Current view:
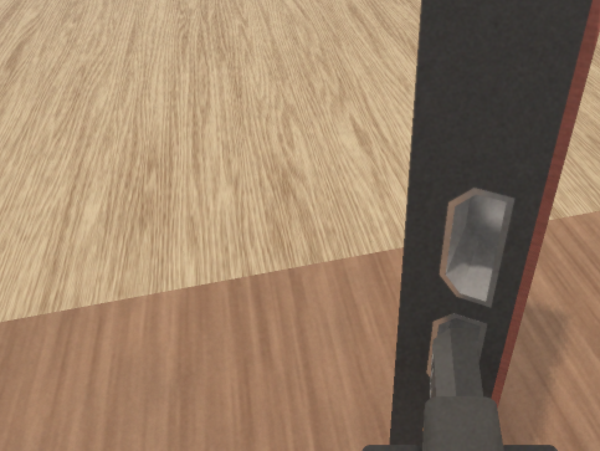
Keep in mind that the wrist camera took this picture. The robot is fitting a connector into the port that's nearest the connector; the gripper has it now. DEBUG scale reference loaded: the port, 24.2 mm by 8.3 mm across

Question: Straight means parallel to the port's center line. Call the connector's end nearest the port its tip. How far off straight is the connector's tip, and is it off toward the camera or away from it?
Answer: 4°, away from the camera

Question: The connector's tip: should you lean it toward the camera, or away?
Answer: toward

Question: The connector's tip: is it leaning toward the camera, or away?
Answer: away

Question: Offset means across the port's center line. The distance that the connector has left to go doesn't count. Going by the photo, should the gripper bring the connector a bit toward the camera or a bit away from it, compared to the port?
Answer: A bit away from the camera, 0.7 mm.

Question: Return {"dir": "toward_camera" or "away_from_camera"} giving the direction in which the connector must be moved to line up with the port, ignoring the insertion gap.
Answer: {"dir": "away_from_camera"}

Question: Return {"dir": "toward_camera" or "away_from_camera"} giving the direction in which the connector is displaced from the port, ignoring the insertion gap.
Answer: {"dir": "toward_camera"}

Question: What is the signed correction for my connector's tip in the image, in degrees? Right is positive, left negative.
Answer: 20°

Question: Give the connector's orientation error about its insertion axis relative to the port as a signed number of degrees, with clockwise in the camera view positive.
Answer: -3°
